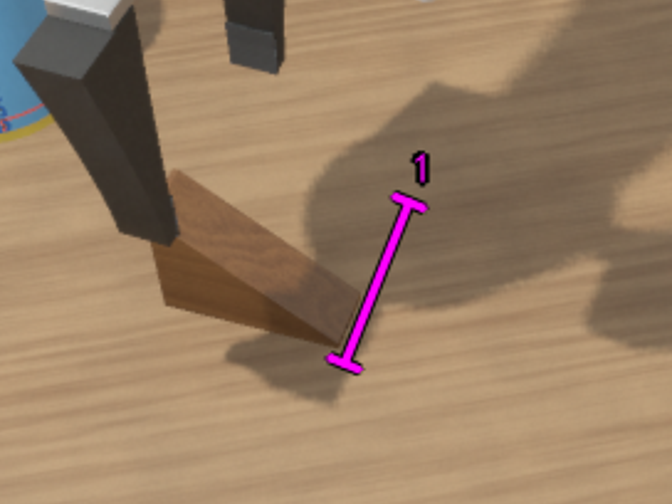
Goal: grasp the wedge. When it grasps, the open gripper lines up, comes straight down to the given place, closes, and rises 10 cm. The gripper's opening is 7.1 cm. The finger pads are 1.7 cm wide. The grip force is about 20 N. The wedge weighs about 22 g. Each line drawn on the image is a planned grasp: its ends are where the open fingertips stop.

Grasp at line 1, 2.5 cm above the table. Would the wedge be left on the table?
Yes
